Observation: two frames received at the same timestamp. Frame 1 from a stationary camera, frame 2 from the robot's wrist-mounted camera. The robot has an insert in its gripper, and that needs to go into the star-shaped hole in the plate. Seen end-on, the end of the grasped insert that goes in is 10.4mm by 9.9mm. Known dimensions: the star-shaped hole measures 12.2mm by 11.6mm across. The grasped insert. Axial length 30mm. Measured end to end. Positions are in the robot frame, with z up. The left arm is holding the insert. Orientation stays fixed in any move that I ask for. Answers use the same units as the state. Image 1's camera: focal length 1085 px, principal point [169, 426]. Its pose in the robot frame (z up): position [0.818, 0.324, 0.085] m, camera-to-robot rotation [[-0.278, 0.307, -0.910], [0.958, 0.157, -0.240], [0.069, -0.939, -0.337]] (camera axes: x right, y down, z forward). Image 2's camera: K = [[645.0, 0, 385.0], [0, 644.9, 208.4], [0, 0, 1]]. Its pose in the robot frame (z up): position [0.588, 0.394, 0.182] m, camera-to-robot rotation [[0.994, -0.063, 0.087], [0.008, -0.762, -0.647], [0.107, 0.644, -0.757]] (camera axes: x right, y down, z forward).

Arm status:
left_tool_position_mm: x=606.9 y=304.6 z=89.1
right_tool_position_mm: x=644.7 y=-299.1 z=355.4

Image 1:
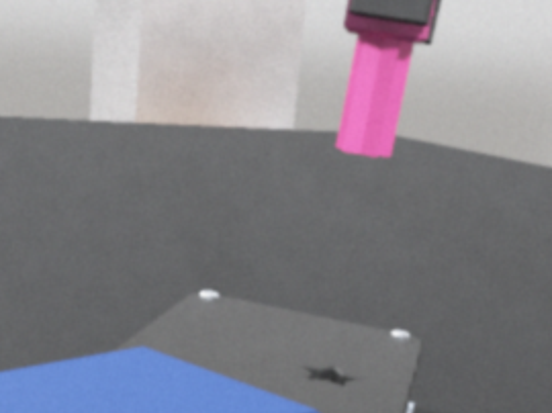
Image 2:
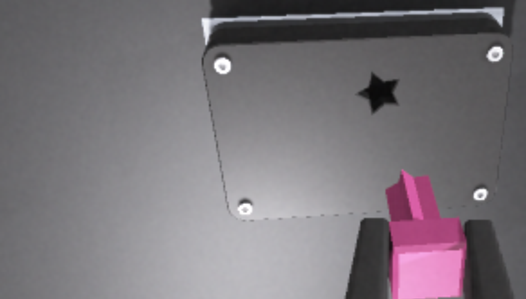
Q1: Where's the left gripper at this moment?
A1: x=606.9 y=304.6 z=89.1
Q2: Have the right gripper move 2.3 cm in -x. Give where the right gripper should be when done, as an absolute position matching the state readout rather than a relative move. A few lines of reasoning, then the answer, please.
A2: Now at x=644.7 y=-299.1 z=355.4
Move by x=-23.0 y=0.0 z=0.0
x: 644.7 - 23.0 = 621.7
y: -299.1 + 0.0 = -299.1
z: 355.4 + 0.0 = 355.4
So: x=621.7 y=-299.1 z=355.4
